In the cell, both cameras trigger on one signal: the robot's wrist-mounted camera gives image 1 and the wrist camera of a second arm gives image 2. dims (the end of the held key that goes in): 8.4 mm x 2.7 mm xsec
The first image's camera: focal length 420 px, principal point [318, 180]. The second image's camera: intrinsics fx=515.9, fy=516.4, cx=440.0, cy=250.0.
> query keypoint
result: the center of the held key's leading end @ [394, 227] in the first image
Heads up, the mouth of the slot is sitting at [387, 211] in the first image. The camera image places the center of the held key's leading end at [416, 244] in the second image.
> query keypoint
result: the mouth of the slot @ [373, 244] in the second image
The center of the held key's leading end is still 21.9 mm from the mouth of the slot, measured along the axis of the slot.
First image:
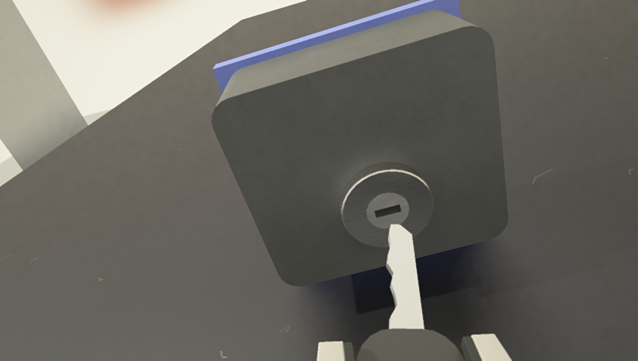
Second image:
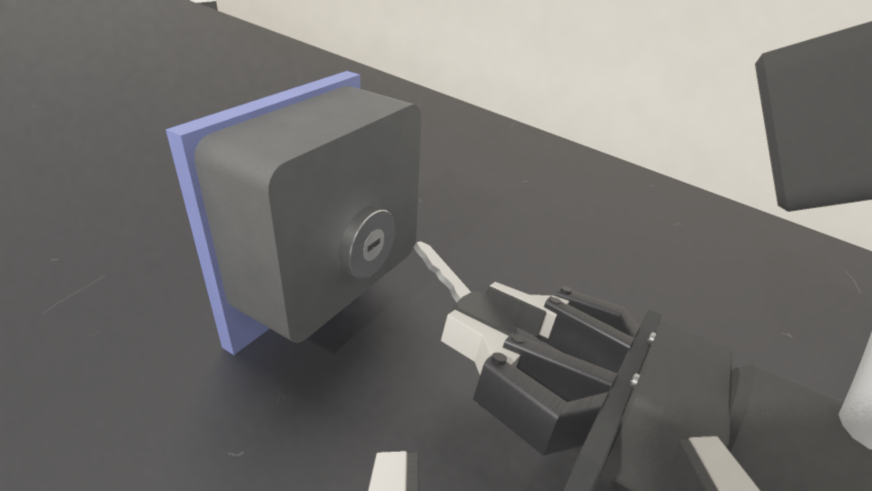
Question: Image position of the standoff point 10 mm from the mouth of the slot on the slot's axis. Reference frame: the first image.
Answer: [393, 228]
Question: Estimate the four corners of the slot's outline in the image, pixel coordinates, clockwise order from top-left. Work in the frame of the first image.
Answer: [374, 210], [399, 204], [401, 211], [376, 218]
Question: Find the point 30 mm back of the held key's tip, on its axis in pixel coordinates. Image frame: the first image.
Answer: [406, 337]
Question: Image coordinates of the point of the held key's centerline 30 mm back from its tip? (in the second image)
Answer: [466, 300]
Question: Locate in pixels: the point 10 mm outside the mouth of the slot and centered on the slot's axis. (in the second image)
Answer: [392, 253]
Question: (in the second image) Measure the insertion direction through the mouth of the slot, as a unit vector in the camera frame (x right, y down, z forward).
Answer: [-0.84, -0.35, 0.41]
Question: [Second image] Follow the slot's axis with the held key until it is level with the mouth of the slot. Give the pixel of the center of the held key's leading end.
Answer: [373, 226]
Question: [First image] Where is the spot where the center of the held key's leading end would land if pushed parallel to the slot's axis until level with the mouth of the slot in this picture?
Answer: [381, 187]
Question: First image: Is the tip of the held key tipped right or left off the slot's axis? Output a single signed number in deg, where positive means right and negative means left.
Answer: +11.1
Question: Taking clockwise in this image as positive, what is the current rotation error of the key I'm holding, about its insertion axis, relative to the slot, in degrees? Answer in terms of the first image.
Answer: +15.5°
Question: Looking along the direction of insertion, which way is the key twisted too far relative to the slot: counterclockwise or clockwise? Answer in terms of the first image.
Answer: clockwise
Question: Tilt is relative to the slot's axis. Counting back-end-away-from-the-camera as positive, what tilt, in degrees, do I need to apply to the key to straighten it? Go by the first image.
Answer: -23.7 degrees
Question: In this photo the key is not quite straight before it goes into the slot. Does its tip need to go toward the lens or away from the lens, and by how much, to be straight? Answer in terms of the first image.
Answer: Away from the lens, 23.7°
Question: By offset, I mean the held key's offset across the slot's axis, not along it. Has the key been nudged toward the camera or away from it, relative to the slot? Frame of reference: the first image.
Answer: Toward it
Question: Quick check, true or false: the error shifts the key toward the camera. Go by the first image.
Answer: True
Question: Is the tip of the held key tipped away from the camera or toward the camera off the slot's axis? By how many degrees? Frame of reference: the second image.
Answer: toward, 8.6 degrees
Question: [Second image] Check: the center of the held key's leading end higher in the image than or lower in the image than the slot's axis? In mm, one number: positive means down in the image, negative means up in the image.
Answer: -7.2
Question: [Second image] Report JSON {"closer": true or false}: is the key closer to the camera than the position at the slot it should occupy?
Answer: {"closer": true}
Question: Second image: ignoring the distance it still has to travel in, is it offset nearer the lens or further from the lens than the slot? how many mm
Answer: nearer the lens, 6.4 mm
